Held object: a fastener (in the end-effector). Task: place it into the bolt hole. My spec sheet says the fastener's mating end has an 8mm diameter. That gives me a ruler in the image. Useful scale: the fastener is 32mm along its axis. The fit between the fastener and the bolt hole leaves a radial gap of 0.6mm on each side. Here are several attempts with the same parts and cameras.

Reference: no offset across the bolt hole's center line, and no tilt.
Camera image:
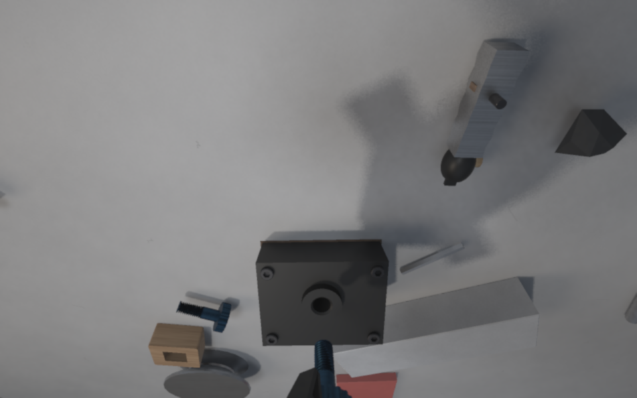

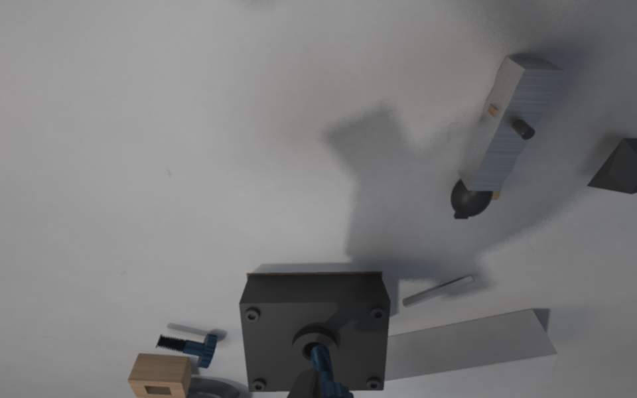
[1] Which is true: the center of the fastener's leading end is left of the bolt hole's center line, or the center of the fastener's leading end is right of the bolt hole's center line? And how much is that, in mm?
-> Right, 2.4 mm
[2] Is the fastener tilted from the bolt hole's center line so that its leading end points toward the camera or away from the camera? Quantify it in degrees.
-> Away, 7°
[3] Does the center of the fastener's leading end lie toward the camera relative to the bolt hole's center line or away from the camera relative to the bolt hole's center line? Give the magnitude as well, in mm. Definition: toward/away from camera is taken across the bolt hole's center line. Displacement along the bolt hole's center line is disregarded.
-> Toward, 4.1 mm
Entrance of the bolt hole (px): (314, 351)

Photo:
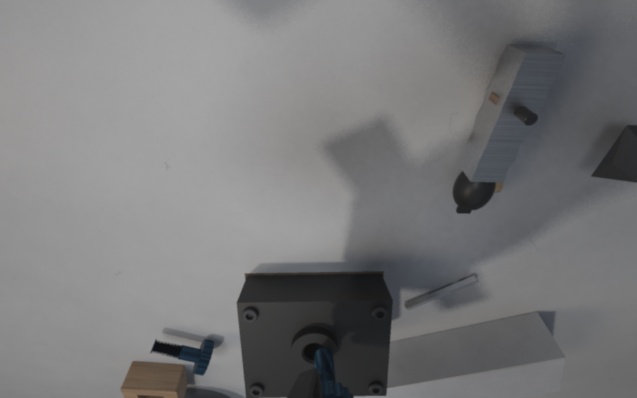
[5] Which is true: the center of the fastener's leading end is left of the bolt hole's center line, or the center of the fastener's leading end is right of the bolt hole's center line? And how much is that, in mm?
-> Right, 3.9 mm
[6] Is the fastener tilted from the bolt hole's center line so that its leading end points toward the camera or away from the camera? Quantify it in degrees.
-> Away, 7°
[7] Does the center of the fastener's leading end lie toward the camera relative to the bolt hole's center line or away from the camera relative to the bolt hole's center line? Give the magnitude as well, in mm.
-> Away, 0.5 mm
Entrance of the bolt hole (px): (314, 353)

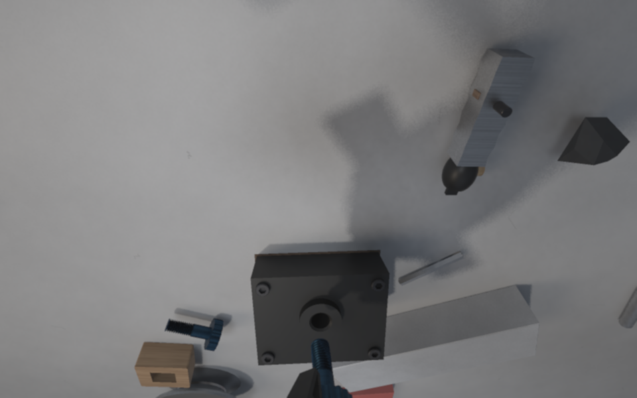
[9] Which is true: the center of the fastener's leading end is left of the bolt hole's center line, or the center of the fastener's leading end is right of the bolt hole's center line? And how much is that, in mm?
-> Left, 1.3 mm
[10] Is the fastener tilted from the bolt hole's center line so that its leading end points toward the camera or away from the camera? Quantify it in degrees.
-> Toward, 2°
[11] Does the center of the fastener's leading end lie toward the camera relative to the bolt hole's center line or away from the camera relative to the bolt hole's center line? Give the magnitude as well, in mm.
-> Toward, 3.3 mm
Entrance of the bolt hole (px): (320, 322)

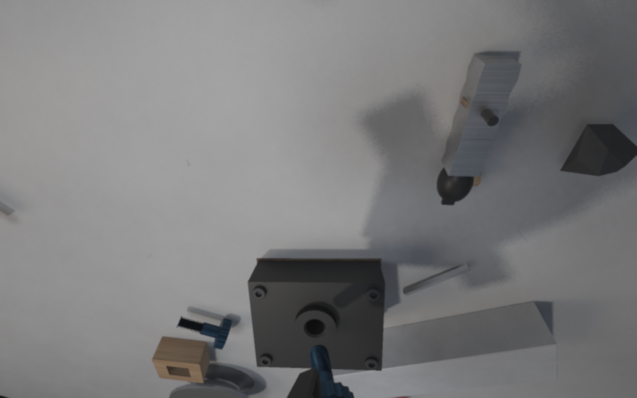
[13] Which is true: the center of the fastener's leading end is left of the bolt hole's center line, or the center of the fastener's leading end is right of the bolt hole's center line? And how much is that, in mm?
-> Right, 2.6 mm
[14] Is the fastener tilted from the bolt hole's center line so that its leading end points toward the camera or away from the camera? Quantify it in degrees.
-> Away, 6°
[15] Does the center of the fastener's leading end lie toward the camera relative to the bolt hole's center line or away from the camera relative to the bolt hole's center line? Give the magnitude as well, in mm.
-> Toward, 3.2 mm
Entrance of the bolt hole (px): (315, 328)

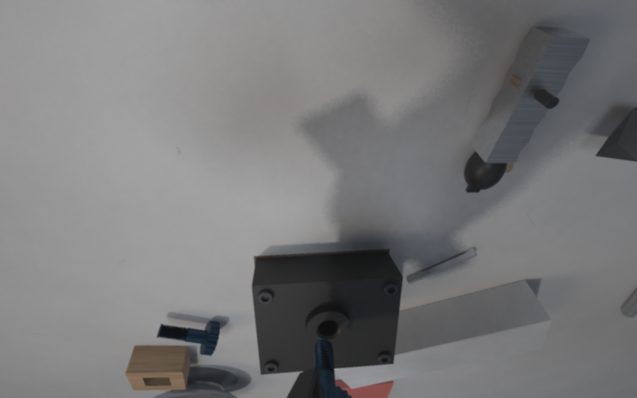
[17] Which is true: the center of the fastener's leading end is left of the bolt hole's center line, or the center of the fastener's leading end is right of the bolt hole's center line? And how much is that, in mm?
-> Left, 3.4 mm
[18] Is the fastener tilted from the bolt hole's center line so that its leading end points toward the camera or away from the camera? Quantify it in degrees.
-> Away, 3°
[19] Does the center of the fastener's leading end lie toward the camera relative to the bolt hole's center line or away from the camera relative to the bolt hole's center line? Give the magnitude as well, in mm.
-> Away, 0.8 mm
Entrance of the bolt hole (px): (328, 330)

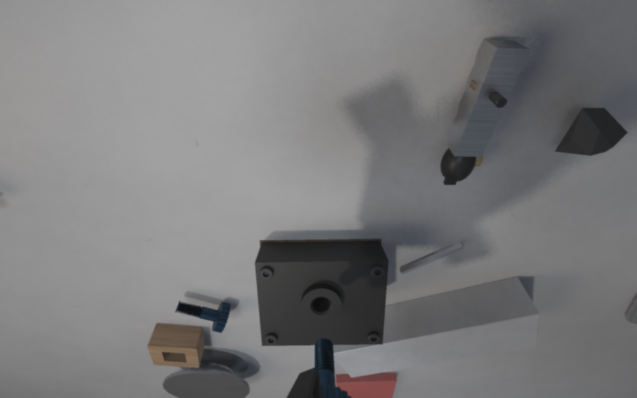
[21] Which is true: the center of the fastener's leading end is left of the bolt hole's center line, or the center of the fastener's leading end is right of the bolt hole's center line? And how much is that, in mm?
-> Right, 0.4 mm
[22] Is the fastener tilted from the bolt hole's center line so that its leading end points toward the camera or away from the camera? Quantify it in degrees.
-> Toward, 2°
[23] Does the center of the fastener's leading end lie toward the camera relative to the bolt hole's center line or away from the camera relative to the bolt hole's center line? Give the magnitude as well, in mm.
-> Toward, 0.3 mm
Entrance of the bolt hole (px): (321, 306)

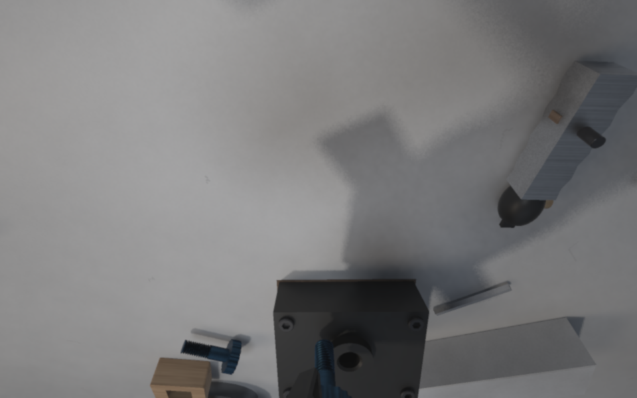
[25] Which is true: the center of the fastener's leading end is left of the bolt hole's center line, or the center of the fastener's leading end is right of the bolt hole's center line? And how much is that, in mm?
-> Left, 10.4 mm
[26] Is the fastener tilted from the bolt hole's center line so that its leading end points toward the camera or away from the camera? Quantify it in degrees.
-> 0°
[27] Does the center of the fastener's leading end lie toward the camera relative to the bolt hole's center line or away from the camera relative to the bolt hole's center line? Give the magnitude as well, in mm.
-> Toward, 9.7 mm
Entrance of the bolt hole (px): (349, 362)
